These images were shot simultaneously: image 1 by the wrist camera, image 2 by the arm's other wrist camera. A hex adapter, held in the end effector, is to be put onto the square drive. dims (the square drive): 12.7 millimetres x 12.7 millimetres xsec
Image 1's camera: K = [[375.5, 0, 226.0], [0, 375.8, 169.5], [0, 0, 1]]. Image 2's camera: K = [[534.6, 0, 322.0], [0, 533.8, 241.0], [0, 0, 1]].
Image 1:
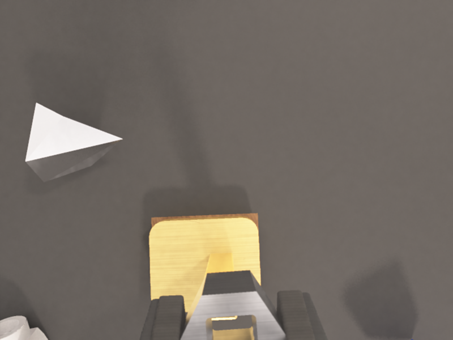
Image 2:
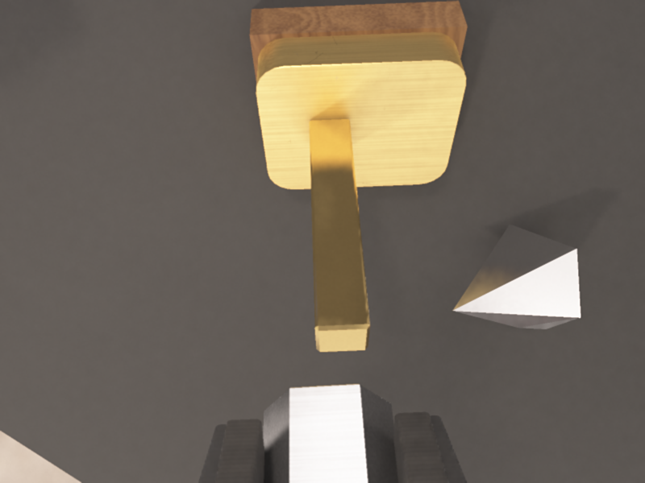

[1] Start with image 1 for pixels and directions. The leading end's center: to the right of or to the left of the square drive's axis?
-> Right
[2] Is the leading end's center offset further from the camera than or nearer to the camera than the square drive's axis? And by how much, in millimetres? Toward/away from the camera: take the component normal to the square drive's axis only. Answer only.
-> 2 mm nearer
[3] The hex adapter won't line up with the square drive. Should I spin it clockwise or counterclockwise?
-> Spin it 2° clockwise.
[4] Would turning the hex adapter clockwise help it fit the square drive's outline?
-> Yes.
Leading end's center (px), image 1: (231, 309)
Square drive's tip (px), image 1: (219, 302)
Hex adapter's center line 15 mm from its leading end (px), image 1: (231, 325)
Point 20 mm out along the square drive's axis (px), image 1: (218, 321)
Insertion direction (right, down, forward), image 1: [0.00, 0.06, 1.00]
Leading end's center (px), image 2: (327, 406)
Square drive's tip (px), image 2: (342, 340)
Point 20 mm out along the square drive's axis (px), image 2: (348, 425)
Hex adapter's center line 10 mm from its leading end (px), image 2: (329, 452)
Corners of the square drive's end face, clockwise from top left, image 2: (318, 331), (367, 329), (365, 350), (319, 351)
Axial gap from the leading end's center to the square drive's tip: 15 mm
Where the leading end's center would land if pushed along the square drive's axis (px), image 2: (324, 345)
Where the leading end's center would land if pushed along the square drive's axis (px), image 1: (230, 296)
